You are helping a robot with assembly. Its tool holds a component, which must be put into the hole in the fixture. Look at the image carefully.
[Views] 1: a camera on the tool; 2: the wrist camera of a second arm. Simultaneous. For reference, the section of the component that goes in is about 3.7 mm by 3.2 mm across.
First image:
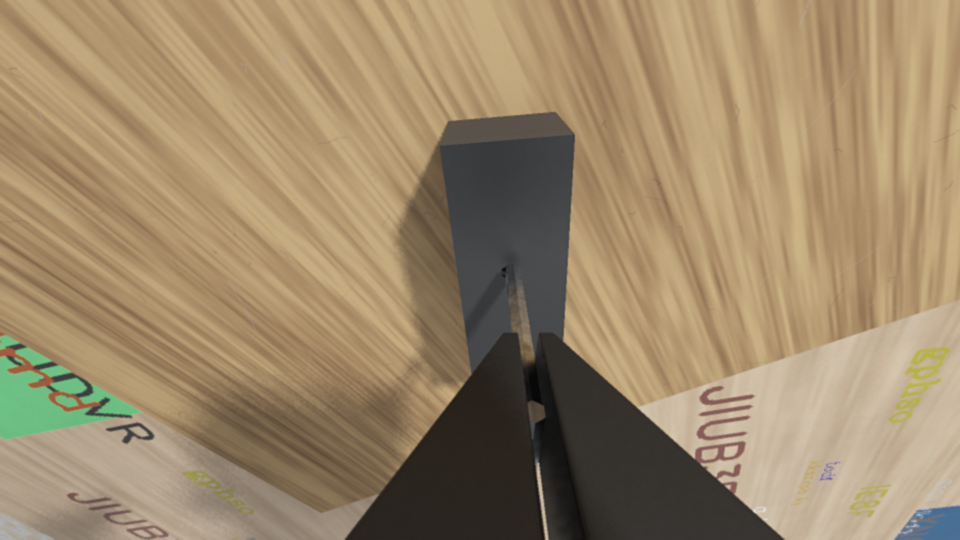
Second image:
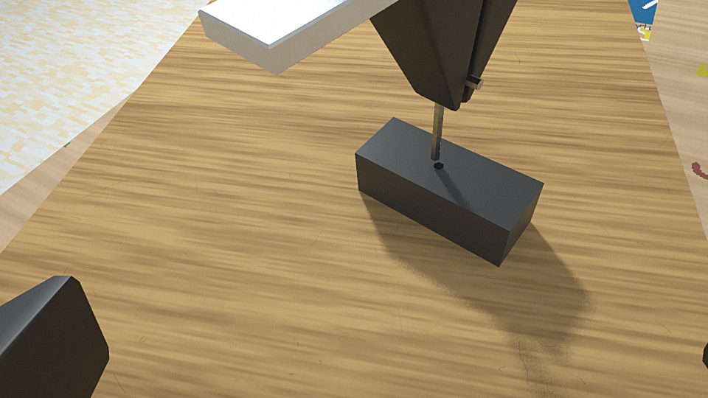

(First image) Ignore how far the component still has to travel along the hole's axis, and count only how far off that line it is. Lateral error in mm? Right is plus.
0.9 mm
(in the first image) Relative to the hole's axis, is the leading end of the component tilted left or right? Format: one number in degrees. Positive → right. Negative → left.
0
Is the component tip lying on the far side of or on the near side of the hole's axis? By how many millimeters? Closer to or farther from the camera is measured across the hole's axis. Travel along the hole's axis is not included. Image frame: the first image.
2.1 mm to the near side
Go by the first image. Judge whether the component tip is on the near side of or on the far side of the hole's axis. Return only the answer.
Near side
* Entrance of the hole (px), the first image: [509, 272]
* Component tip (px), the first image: [512, 269]
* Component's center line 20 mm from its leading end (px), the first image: [520, 328]
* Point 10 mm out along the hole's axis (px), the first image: [512, 297]
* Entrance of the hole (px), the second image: [438, 165]
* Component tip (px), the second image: [435, 158]
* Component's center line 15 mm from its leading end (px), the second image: [437, 127]
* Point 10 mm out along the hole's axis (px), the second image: [440, 146]
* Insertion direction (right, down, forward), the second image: [0.07, 0.65, 0.76]
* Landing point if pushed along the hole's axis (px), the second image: [434, 162]
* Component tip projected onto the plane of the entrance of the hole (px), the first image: [511, 264]
